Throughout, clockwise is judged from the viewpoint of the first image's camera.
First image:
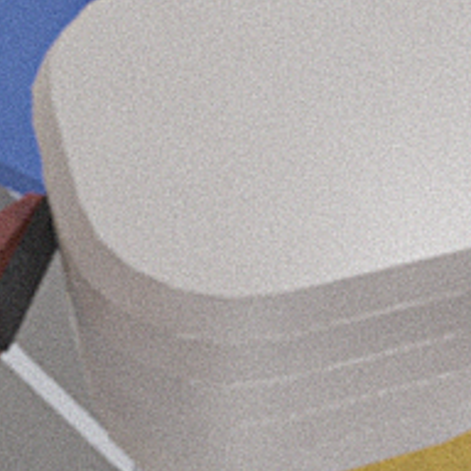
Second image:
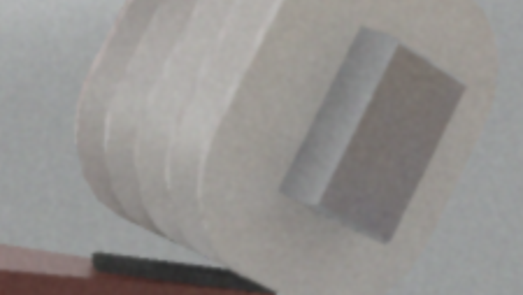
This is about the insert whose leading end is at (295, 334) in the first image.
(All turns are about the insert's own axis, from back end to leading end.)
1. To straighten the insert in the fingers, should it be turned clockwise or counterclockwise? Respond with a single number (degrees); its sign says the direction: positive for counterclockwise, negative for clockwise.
-20

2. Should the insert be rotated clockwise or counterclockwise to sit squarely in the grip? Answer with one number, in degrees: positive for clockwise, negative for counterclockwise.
+20
